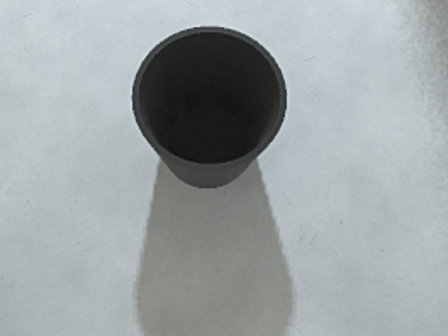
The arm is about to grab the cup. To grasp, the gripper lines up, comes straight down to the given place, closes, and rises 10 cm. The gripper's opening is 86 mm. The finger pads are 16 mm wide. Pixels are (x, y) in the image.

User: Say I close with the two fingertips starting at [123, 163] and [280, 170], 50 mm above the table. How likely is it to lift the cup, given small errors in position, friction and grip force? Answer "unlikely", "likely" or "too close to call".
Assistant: too close to call
